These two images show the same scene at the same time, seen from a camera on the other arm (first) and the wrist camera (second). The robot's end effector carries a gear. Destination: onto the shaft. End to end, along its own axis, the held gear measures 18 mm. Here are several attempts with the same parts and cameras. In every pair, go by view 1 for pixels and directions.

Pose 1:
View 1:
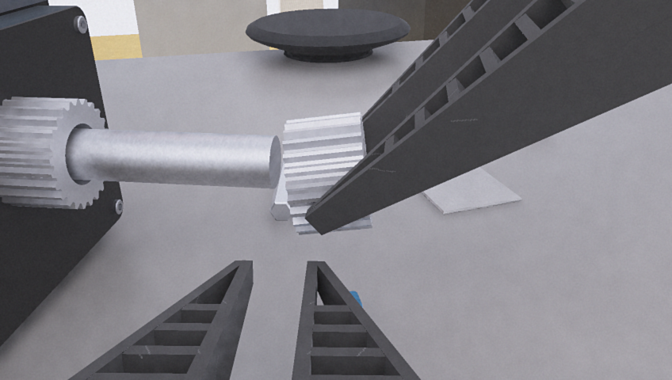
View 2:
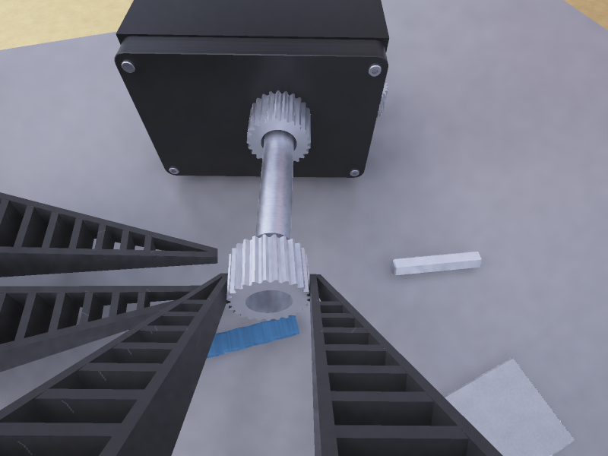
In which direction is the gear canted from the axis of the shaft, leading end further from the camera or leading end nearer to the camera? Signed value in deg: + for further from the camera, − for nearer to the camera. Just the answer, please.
-1.6
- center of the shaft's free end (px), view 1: (275, 162)

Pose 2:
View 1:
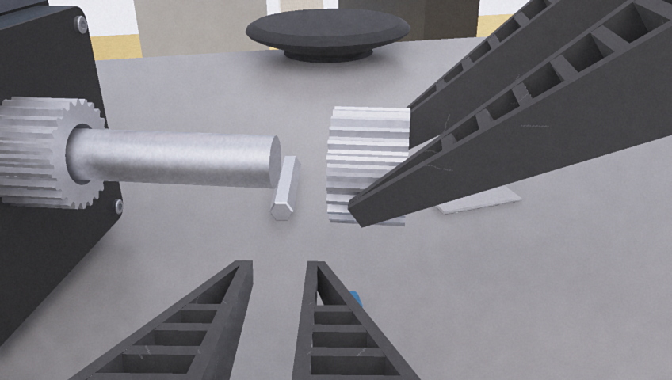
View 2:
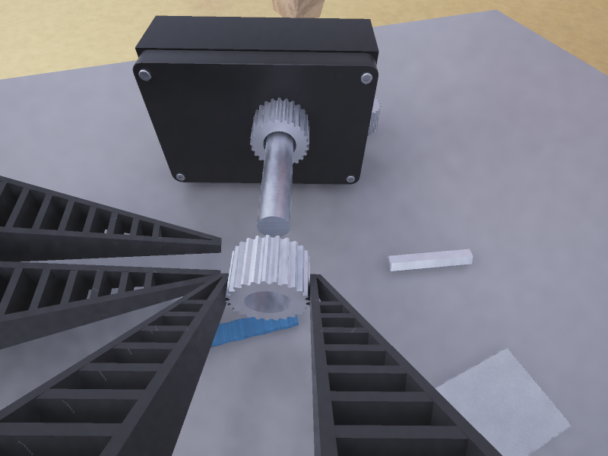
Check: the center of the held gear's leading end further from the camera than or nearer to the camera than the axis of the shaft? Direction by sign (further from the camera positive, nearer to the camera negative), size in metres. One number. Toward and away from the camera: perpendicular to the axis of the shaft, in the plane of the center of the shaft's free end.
0.0000
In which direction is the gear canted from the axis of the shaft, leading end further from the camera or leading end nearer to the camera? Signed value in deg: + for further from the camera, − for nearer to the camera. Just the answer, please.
0.0
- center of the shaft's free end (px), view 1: (275, 162)

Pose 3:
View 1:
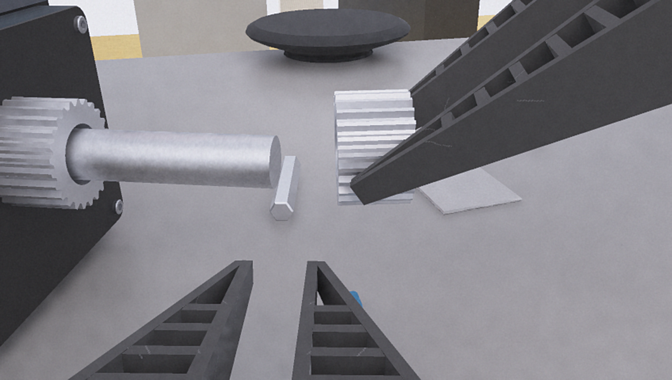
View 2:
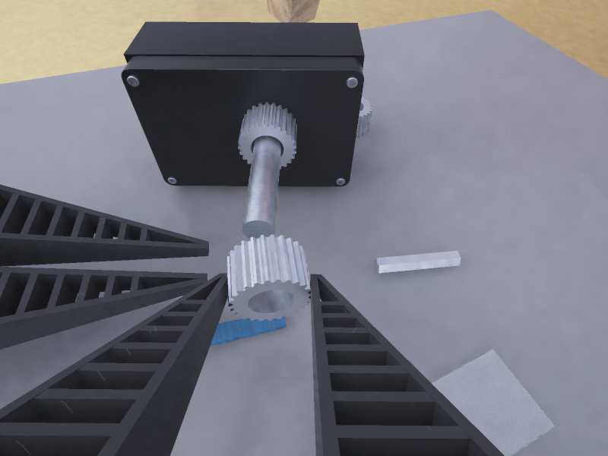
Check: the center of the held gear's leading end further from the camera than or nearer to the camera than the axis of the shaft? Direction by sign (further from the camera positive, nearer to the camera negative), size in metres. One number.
0.0030
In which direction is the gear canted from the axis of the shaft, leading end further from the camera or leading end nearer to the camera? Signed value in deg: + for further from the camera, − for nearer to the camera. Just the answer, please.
-8.6
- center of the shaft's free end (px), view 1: (275, 162)

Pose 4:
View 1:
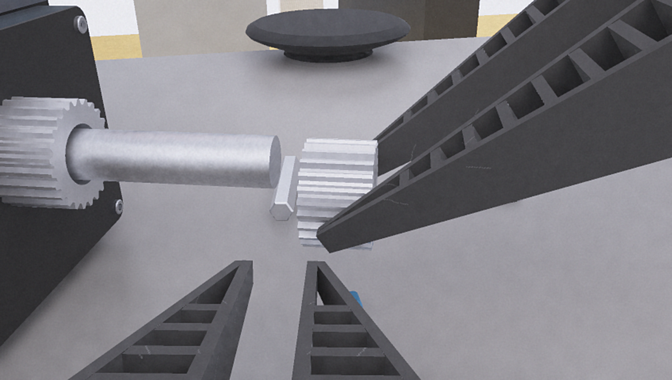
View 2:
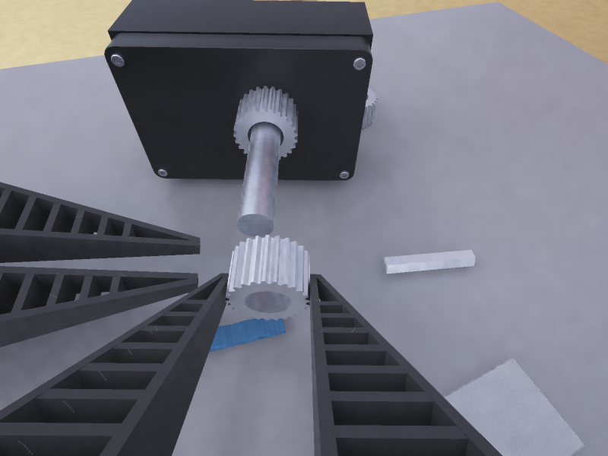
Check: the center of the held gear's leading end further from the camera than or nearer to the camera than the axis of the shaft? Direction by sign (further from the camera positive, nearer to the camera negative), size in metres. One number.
0.0094
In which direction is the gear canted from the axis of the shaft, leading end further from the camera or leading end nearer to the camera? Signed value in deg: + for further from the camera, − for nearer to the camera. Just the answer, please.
0.0
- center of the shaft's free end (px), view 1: (275, 162)

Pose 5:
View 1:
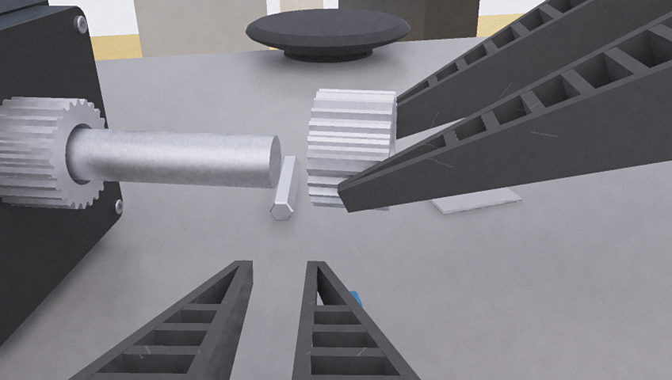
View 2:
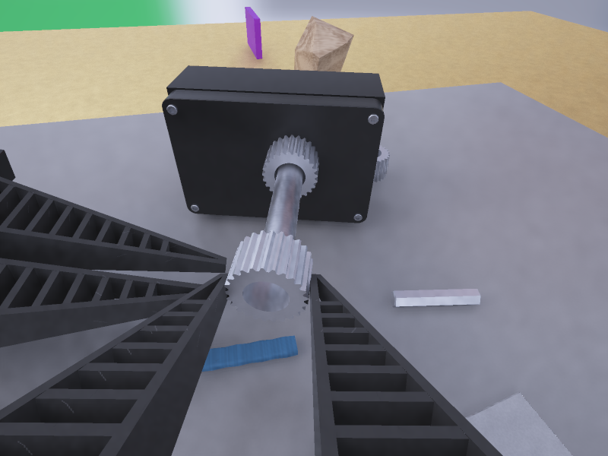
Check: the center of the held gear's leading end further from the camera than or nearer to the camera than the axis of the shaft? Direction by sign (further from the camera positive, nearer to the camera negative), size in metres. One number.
-0.0012
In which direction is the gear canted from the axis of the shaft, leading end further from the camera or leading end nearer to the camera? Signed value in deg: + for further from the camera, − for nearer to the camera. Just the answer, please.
2.0
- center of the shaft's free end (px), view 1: (275, 162)
